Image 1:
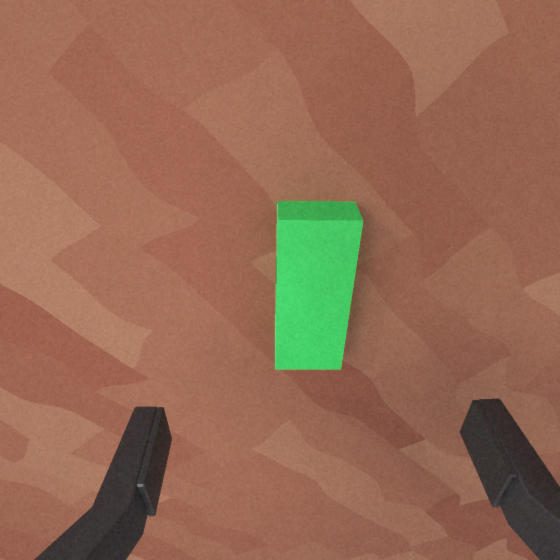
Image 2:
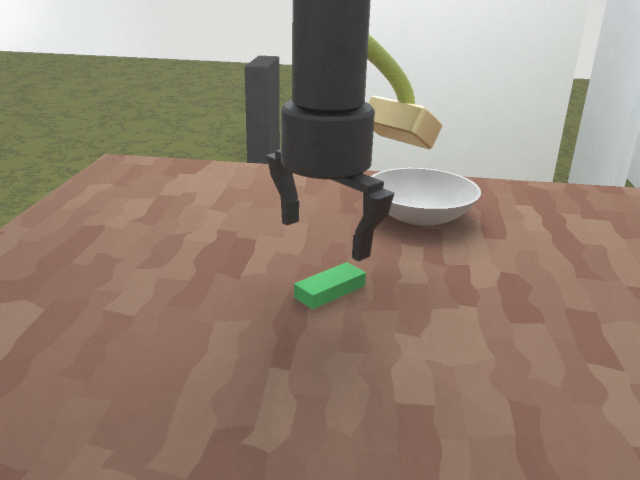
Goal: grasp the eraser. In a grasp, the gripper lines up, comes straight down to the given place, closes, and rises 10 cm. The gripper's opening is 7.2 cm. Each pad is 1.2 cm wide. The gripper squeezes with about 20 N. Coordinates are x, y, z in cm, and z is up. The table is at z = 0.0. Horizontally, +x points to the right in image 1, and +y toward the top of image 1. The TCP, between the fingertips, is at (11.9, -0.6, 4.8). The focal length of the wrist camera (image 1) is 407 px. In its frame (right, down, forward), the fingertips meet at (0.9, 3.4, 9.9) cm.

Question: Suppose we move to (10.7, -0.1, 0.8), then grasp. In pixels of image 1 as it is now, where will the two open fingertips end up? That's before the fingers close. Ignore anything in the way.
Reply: (152, 304) and (380, 300)

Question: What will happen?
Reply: It's held firmly, and lifts cleanly.
